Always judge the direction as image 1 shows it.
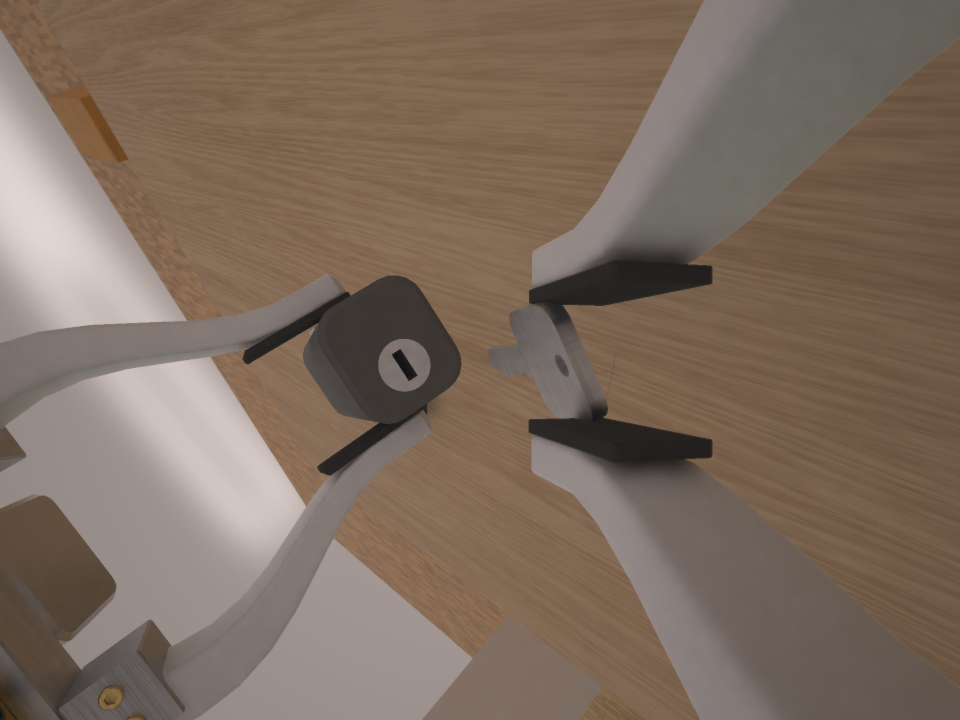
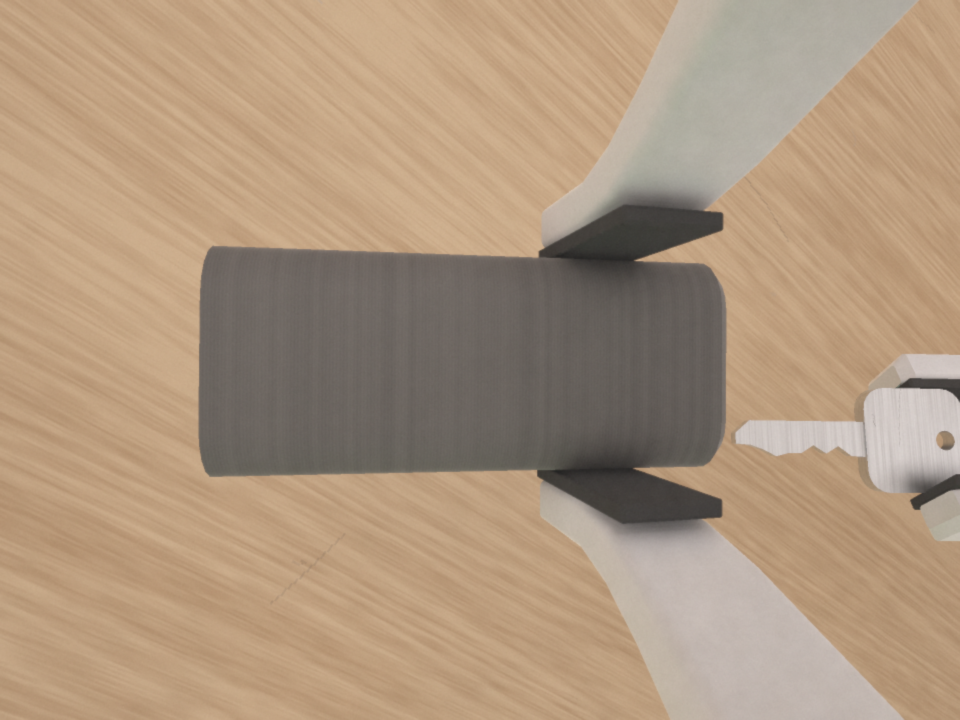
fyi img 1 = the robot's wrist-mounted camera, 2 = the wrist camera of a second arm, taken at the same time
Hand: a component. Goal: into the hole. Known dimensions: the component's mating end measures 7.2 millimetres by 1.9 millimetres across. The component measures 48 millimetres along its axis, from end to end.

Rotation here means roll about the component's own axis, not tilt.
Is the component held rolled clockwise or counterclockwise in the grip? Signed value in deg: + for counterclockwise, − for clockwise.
26
